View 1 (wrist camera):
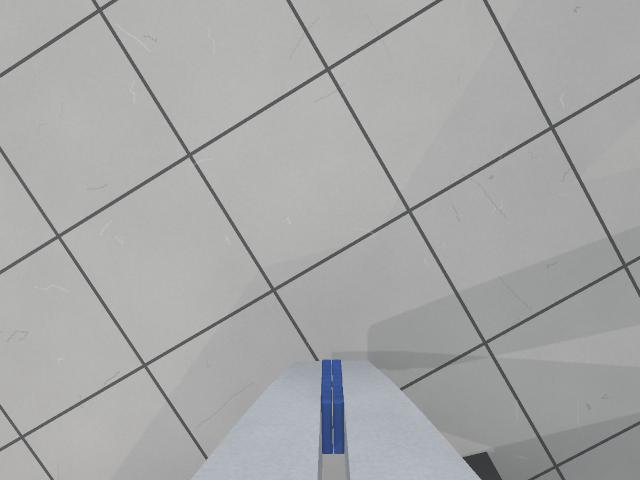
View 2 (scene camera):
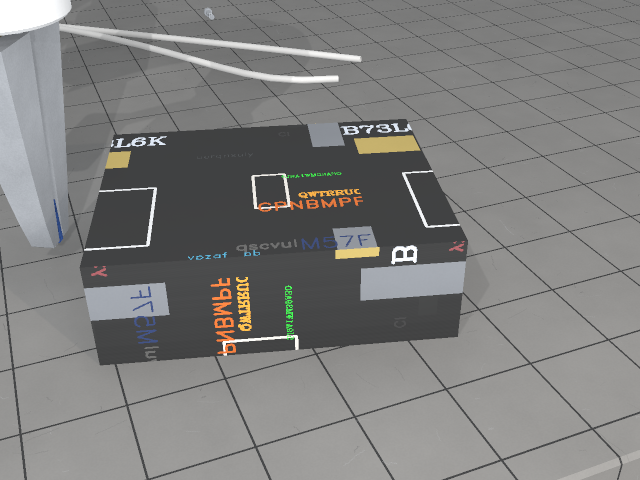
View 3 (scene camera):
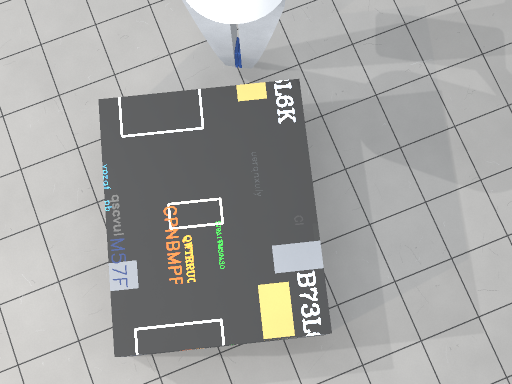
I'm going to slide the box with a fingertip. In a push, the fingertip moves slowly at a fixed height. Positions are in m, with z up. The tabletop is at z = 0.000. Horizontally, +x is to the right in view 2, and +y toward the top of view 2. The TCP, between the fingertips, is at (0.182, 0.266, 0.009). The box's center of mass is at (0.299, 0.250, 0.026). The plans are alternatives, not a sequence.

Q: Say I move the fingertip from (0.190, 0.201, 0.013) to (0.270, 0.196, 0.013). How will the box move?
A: It slides, and turns counterclockwise by about 15° (seen from above).

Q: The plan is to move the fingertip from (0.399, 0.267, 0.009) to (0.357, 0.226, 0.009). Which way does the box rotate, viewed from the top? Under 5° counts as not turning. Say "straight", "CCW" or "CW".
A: CW

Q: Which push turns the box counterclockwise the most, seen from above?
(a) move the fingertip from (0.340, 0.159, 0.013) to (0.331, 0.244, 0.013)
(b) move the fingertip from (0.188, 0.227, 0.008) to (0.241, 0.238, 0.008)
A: (a)

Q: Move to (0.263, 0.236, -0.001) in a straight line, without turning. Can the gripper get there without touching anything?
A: No.

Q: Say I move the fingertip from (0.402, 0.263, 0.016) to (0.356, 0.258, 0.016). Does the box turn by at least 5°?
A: No.

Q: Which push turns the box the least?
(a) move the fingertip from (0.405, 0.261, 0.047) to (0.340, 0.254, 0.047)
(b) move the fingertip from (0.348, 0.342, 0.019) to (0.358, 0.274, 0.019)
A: (a)

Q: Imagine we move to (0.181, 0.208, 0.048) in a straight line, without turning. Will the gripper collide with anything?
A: No.

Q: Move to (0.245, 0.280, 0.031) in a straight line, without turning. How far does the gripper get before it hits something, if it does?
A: About 0.025 m

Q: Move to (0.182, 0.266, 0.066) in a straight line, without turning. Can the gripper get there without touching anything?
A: Yes.
